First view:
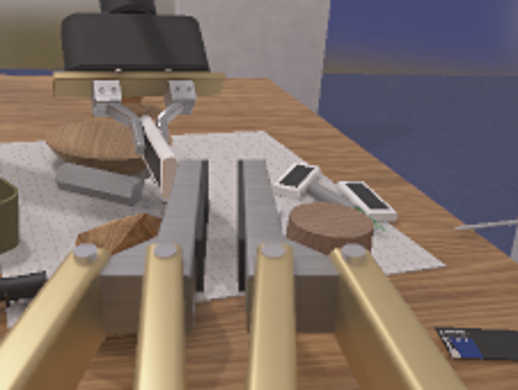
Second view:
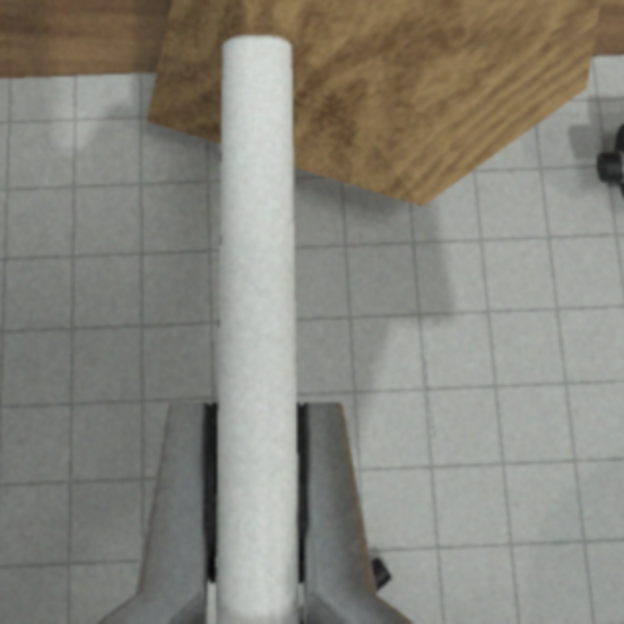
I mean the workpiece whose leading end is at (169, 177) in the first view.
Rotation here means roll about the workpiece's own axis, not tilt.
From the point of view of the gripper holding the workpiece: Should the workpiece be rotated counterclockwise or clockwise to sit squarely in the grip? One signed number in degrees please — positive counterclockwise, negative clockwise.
+1
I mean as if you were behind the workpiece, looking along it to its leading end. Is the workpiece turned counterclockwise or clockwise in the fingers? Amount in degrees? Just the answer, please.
clockwise, 1°
